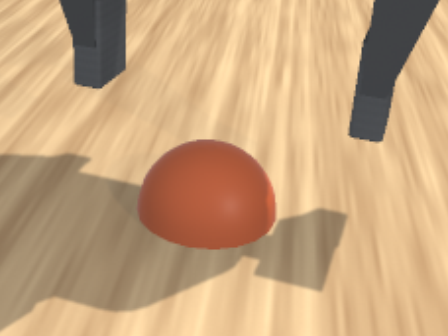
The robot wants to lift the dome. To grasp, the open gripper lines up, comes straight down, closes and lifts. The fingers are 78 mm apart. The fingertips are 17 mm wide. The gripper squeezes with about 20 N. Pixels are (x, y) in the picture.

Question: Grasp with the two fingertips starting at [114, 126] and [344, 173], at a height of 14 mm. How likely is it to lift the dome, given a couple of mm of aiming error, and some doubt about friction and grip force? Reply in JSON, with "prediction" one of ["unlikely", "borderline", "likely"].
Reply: {"prediction": "unlikely"}
